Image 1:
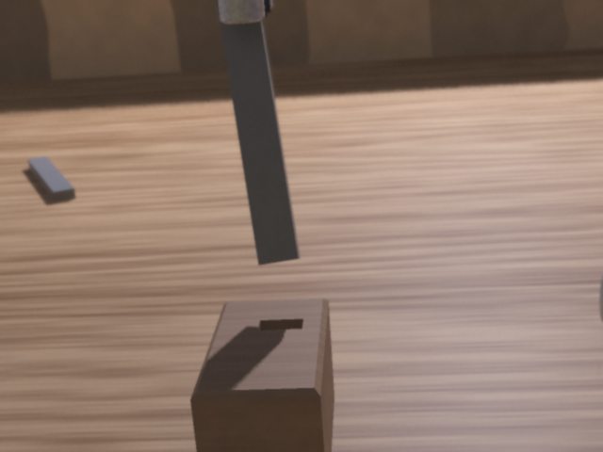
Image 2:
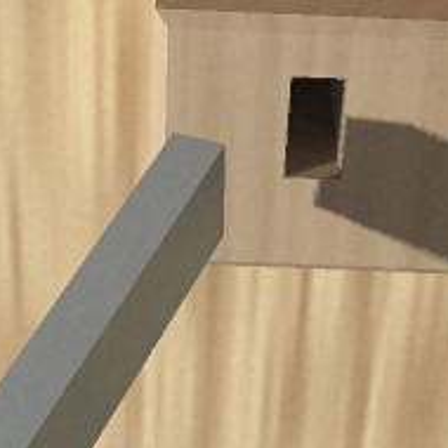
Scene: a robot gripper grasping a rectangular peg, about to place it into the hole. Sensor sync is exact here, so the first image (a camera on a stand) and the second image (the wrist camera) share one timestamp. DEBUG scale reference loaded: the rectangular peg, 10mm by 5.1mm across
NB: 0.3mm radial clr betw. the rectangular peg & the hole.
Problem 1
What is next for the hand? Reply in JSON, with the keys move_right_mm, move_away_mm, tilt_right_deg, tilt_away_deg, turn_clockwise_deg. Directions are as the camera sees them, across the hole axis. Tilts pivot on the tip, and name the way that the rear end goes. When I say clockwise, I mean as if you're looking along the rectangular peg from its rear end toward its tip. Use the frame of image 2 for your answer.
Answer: {"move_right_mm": 11.4, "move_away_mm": 0.7, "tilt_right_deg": 21, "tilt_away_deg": -5, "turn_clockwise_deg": 1}
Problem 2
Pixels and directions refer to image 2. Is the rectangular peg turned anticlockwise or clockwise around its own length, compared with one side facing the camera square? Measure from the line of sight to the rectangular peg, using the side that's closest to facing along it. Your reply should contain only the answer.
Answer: anticlockwise
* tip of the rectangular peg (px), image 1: (279, 262)
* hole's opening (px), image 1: (280, 324)
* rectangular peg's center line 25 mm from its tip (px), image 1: (263, 162)
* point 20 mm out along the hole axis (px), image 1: (274, 246)
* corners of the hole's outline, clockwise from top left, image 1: (260, 320), (303, 318), (302, 328), (257, 330)
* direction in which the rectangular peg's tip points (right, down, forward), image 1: [0.16, 0.99, -0.03]
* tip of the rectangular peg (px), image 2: (198, 184)
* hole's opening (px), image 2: (316, 129)
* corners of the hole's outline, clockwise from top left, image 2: (291, 76), (350, 78), (340, 179), (283, 177)
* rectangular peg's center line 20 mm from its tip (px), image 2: (116, 310)
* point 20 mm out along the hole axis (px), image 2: (324, 231)
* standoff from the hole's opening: 11.6 mm
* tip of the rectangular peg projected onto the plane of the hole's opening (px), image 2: (200, 128)
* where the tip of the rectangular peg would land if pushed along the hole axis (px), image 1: (283, 305)
